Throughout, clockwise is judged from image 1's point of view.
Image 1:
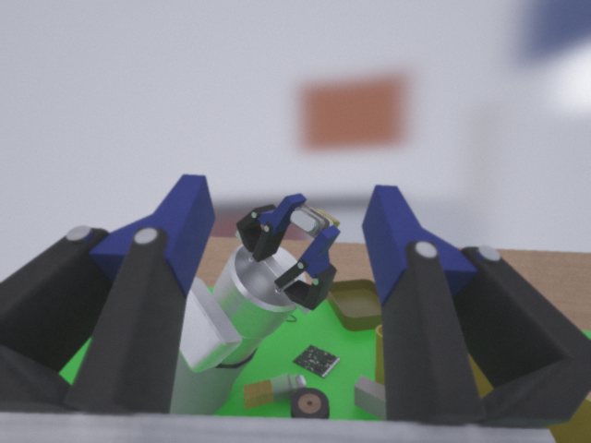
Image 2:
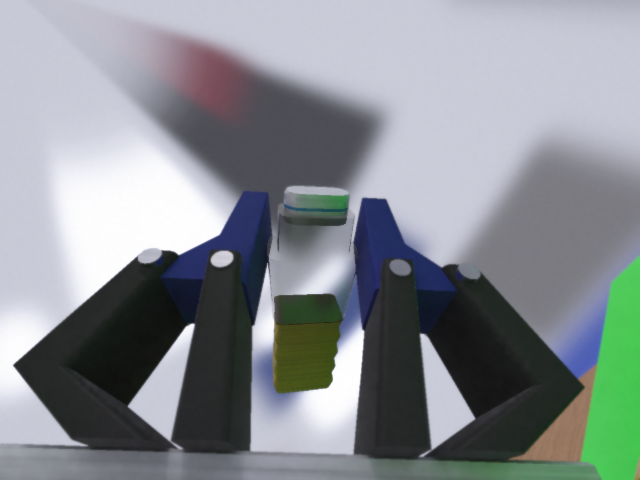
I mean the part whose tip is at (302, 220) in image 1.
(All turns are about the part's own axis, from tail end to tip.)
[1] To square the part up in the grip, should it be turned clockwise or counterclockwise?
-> clockwise

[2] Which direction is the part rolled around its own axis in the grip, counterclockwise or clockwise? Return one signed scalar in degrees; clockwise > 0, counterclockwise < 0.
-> -10.2
